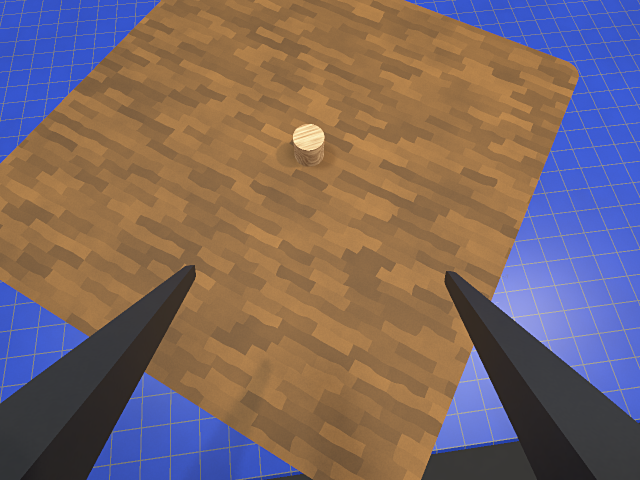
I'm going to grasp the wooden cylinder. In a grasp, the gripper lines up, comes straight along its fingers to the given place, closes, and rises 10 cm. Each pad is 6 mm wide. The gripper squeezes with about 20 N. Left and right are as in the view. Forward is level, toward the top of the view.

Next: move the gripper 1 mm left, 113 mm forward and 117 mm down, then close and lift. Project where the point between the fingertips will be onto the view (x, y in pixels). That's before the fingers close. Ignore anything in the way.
[318, 173]

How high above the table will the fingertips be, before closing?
6 mm

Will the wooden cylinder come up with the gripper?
No
